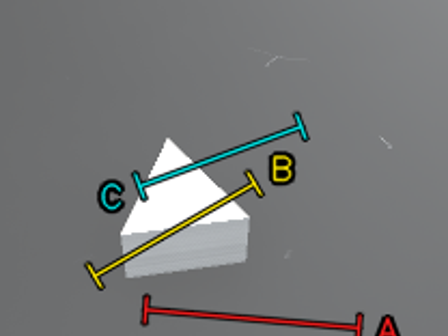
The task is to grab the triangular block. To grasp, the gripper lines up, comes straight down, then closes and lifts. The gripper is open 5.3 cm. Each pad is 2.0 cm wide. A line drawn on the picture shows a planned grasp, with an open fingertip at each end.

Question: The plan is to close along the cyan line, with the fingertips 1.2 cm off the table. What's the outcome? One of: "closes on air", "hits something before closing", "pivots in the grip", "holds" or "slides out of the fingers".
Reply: hits something before closing
